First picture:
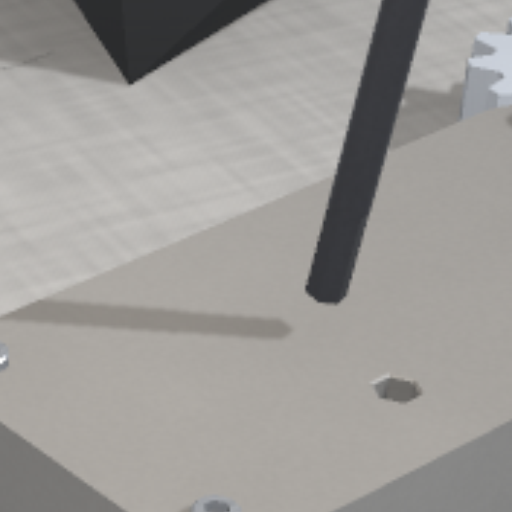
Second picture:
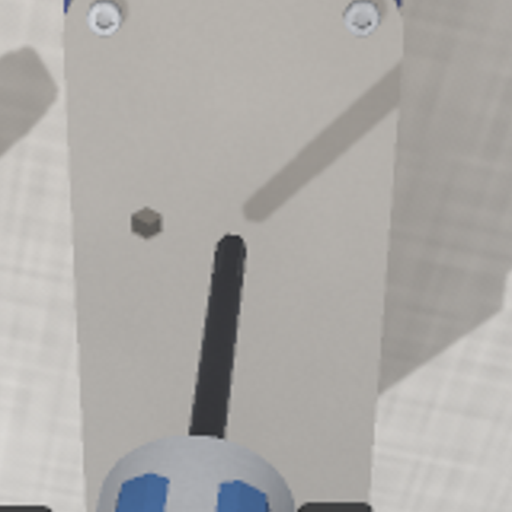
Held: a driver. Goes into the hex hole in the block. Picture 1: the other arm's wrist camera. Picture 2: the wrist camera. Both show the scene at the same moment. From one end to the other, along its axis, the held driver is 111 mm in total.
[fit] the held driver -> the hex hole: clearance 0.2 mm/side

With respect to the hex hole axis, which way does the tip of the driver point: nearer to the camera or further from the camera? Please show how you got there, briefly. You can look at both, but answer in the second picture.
Tip at (231, 245)
50 mm back along its center line: (201, 478)
If it were straight, that would be at (233, 439)
The difference has a component of 42.5 px further from the camera
At about 7.73 px/mm, that's 42.5 / 7.73 = 5.5 mm
Its tail end leans asin(5.5 / 50) = 6° that way, so its tip points nearer to the camera
So: Nearer
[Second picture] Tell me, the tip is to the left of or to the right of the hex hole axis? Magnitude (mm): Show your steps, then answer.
Tip at (231, 245), hex hole at (147, 223)
Gap along the axis ≈ 4.3 mm
Pushed straight in, it lands at (231, 232)
Its miss has a component of 84.5 px to the right
Scale that way ≈ 7.27 px/mm
Offset = 84.5 / 7.27 = 11.6 mm
So: Right, 11.6 mm
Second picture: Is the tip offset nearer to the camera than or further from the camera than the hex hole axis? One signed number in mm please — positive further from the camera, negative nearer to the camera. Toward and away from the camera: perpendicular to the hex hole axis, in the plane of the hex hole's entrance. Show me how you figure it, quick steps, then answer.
The second picture: tip at (231, 245), hex hole at (147, 223)
The first picture: tip at (325, 295), hex hole at (396, 388)
Let g be the gap along the axis, d the offset away from the second picture's camera, and s the offset to the right in the second picture
s ≈ 11.6 mm
In the second picture it looks 1.7 mm out along the axis: 0.4 g + 0.91 d - 0.06 s = 1.7
In the first picture it looks 8.1 mm out along the axis: 0.84 g + 0.41 d + 0.36 s = 8.1
Solving: g = 4.3 mm, d = 0.7 mm
So: 0.7
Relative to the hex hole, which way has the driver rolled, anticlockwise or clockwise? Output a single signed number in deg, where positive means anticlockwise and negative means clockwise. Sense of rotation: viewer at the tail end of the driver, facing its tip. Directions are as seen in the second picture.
20
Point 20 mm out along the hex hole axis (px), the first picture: (423, 207)
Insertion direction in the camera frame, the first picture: [0.00, 0.79, 0.61]
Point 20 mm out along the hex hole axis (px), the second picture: (140, 287)
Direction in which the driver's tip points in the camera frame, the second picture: [0.09, -0.62, 0.78]
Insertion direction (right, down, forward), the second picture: [0.03, -0.54, 0.84]
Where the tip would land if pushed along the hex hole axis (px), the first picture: (320, 332)
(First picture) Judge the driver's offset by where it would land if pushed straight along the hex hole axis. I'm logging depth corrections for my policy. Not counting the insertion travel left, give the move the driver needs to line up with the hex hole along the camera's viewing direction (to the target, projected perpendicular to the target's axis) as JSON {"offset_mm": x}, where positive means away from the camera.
{"offset_mm": -8.4}
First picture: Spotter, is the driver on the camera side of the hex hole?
No
